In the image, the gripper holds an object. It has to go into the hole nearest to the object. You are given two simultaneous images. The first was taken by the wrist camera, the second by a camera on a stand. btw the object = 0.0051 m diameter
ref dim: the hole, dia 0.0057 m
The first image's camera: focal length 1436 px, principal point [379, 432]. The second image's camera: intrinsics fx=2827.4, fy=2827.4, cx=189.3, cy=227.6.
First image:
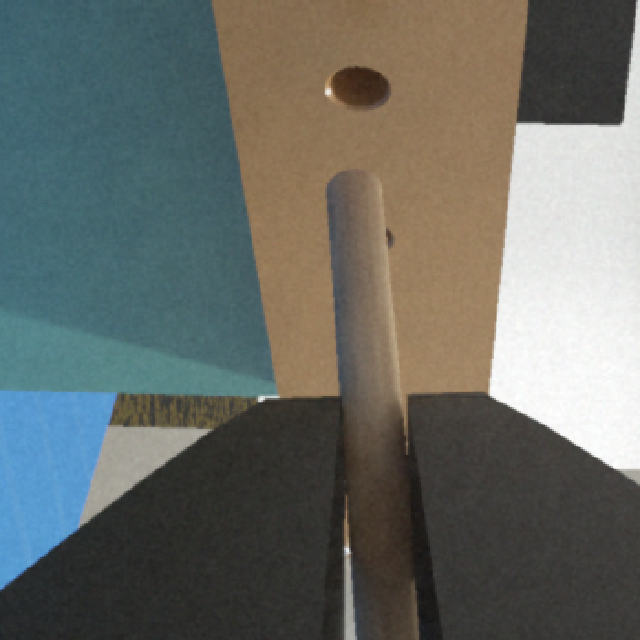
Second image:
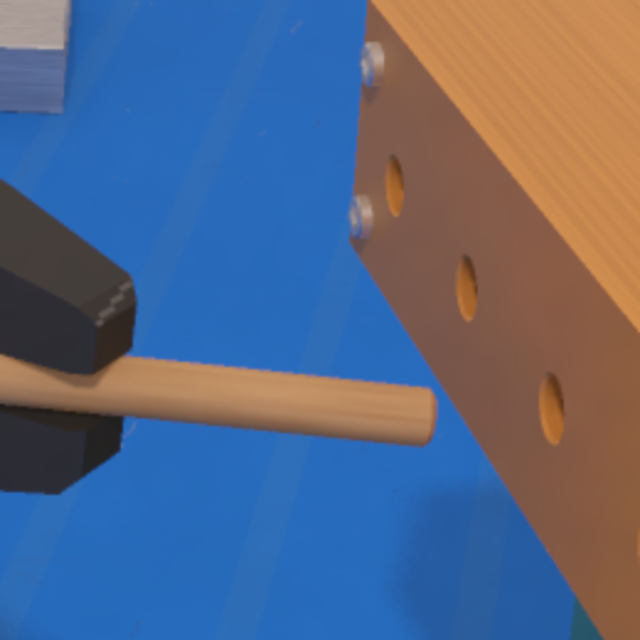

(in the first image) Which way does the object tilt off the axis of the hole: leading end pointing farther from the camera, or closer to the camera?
farther

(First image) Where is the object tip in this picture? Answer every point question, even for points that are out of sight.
[353, 185]

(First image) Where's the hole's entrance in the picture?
[358, 89]

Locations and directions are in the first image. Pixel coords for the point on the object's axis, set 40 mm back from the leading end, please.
[383, 556]

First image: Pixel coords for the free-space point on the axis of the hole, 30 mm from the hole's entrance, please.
[342, 358]

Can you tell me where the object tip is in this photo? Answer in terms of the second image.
[431, 418]

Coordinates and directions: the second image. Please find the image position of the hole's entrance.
[551, 407]

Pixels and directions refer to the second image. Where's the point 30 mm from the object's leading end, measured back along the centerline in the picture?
[83, 381]

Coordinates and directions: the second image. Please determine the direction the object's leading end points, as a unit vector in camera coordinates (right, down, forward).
[0.99, 0.11, 0.13]

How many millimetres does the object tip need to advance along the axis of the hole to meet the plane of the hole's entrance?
11.0 mm

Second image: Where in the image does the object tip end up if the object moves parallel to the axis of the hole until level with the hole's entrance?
[553, 410]

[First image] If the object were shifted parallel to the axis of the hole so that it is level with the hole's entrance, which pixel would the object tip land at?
[359, 93]
